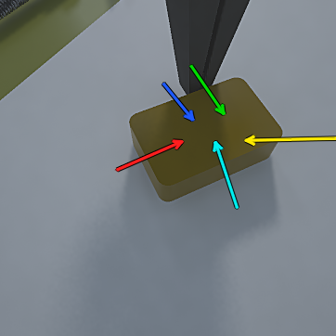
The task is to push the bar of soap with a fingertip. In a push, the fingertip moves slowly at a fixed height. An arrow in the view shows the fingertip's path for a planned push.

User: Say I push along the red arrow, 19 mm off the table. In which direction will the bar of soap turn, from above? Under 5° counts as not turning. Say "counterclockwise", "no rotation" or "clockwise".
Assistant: no rotation
